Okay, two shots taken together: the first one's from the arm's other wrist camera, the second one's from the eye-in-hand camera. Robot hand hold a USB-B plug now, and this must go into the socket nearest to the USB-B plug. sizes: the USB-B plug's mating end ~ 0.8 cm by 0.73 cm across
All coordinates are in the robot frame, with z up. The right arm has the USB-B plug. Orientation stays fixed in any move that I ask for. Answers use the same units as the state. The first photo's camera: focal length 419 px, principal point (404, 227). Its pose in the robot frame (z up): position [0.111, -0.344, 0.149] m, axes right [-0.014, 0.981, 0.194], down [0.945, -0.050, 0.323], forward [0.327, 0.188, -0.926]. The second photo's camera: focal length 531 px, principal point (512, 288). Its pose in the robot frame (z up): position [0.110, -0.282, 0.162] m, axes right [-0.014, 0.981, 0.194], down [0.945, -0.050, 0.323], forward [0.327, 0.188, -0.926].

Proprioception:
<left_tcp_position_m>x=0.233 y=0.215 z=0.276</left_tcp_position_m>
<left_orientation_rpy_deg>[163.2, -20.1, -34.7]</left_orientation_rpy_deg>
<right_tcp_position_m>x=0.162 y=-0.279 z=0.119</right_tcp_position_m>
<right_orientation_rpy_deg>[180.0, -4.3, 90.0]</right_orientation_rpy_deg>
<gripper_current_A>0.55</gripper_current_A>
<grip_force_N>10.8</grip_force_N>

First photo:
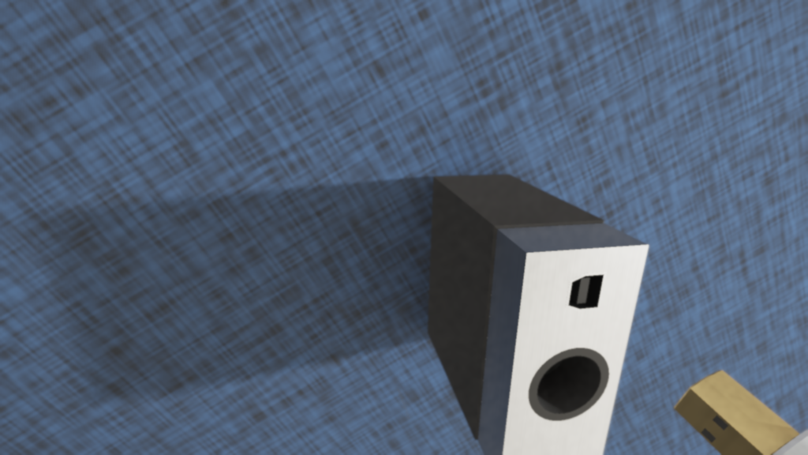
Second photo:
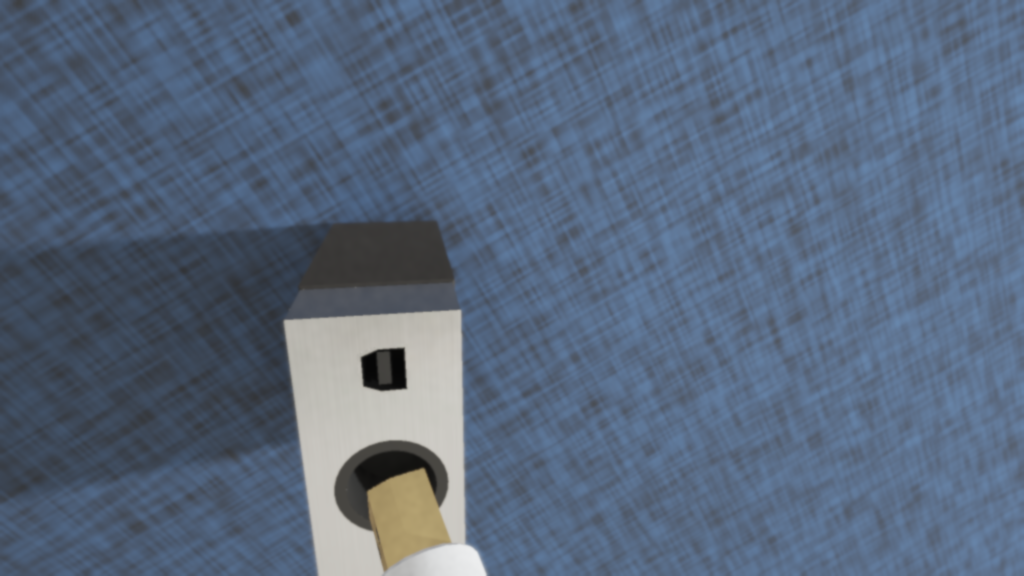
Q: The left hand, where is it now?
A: x=0.233 y=0.215 z=0.276
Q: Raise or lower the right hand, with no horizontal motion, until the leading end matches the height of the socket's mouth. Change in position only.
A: x=0.000 y=0.000 z=-0.028
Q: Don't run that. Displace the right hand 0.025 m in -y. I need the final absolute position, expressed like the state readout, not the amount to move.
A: x=0.162 y=-0.304 z=0.119
